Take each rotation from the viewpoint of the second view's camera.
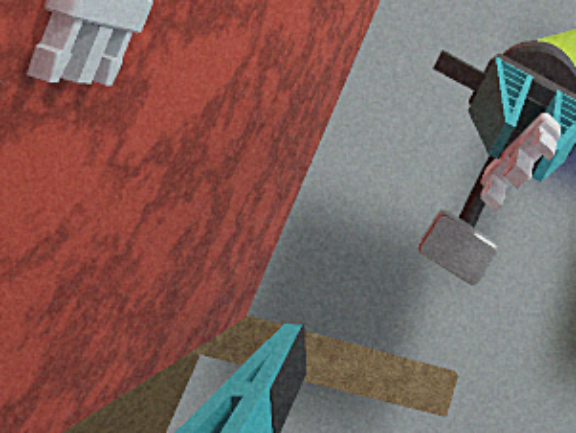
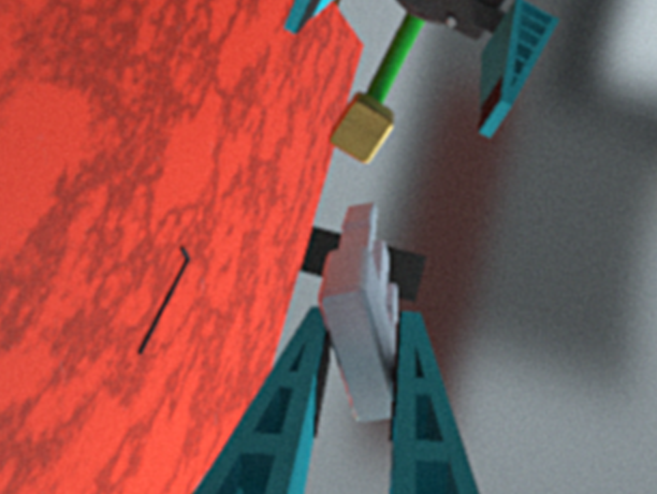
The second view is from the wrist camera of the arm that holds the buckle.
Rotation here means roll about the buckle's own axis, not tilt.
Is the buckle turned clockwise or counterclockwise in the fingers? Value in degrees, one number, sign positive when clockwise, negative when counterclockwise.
-16
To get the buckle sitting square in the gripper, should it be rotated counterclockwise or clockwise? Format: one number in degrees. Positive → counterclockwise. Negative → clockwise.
-16
